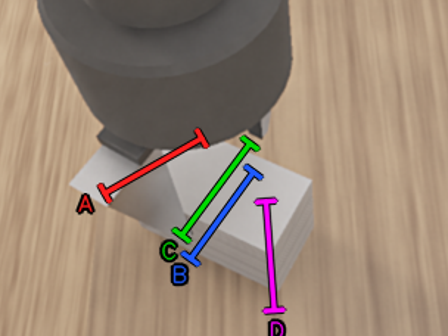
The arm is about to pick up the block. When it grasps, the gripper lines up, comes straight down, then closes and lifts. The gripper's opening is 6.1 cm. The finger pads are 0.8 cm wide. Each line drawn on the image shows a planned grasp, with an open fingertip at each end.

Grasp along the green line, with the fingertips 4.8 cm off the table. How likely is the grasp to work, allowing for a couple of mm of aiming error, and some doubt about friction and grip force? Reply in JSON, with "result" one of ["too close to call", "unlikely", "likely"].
{"result": "likely"}
